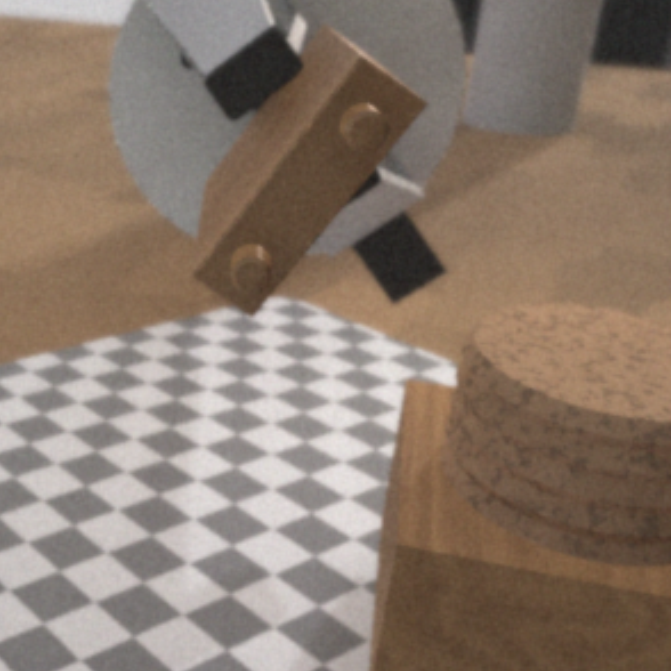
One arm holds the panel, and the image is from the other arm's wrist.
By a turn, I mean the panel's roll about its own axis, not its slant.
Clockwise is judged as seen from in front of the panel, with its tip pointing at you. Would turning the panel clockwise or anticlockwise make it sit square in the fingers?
clockwise
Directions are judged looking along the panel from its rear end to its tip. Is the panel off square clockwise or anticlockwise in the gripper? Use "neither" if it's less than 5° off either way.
clockwise
